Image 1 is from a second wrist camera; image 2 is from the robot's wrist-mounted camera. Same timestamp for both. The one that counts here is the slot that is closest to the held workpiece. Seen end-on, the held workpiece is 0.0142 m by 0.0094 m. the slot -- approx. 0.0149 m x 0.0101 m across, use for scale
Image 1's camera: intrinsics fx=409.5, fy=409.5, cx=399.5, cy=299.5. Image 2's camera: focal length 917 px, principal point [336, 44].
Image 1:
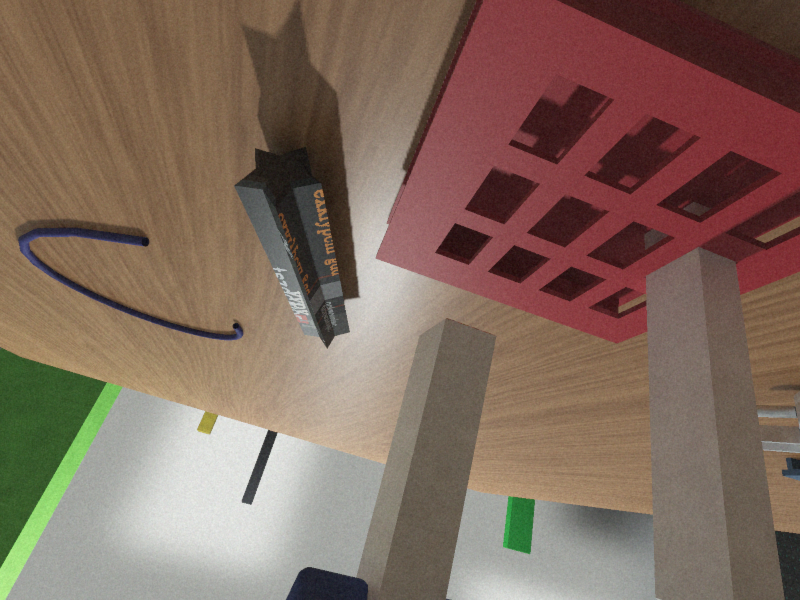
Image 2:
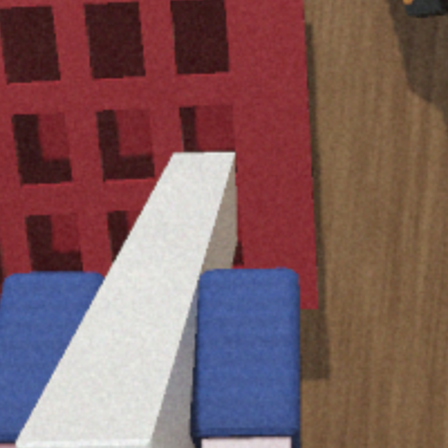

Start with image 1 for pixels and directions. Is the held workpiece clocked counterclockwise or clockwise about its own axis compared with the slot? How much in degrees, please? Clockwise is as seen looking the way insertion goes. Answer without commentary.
Clockwise, 2 degrees
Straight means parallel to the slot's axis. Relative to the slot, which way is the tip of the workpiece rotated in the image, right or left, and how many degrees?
Right, 2 degrees
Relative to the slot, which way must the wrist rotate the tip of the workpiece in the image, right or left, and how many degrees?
Left, 2 degrees
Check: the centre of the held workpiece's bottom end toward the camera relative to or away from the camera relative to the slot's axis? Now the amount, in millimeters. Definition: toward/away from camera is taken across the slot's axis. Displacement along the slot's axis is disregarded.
Away, 1.5 mm
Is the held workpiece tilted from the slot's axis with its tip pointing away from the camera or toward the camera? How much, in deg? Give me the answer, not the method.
Toward, 5 degrees
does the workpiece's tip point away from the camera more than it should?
no
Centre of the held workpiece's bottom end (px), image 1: [455, 334]
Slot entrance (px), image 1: [499, 197]
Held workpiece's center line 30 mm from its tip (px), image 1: [414, 511]
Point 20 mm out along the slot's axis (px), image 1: [486, 276]
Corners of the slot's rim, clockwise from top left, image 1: [494, 165], [540, 183], [504, 224], [464, 209]
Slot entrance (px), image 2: [208, 142]
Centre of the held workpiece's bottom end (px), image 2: [205, 196]
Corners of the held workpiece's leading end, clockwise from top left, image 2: [174, 152], [235, 152], [237, 239], [177, 240]
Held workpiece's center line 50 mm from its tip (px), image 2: [153, 346]
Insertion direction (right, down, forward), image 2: [-0.04, -0.24, 0.97]
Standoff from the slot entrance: 32.3 mm
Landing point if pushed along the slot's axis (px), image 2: [223, 128]
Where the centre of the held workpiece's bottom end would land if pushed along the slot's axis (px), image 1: [481, 200]
